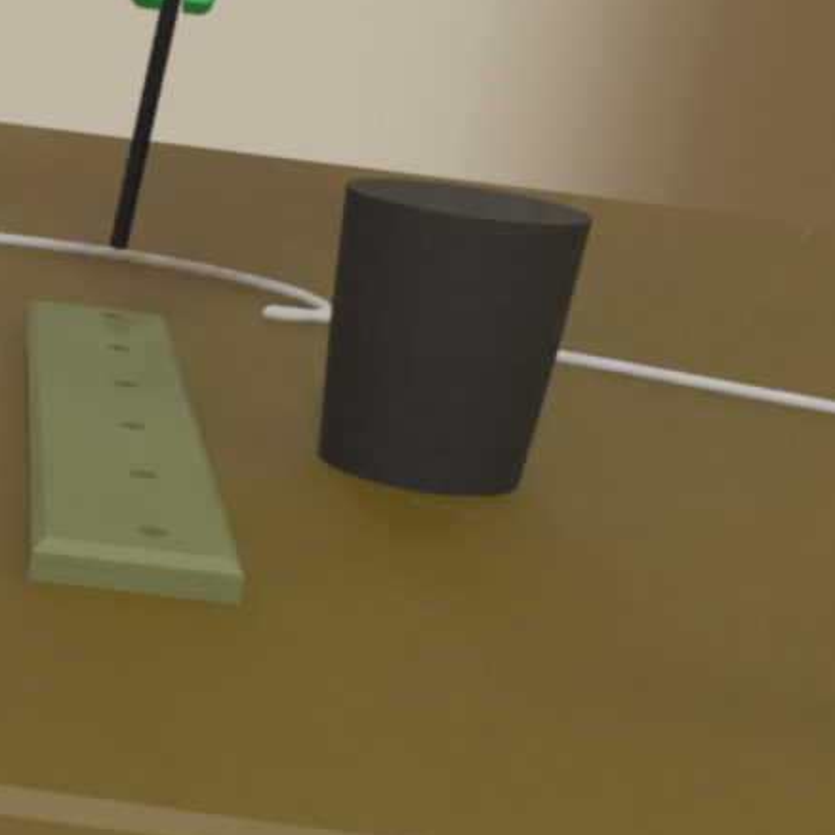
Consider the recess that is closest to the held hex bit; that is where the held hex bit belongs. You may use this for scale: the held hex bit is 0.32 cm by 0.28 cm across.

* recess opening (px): [117, 347]
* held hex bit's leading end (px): [117, 246]
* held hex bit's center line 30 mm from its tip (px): [157, 64]
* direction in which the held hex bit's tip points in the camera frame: [-0.16, 0.82, 0.55]
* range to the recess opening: 38.0 cm
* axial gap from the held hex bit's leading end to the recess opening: 17 mm
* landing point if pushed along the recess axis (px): [102, 354]
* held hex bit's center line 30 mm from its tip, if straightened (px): [144, 52]

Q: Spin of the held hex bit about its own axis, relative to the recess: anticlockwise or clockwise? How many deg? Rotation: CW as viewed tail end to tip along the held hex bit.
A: Unclear from this view: probably between 21° clockwise and 23° anticlockwise. A closer look or another angle would help.

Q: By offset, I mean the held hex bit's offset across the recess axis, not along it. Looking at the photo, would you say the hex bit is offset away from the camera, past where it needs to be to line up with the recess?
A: No

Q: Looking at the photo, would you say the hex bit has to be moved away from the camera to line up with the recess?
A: Yes

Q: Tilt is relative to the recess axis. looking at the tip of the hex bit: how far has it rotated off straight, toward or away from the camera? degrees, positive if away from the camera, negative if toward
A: +13°

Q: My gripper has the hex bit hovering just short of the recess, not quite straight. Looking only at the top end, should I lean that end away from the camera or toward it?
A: Away from the camera.

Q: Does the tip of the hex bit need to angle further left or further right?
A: Further right

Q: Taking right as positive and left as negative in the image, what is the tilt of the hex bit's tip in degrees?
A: -4°
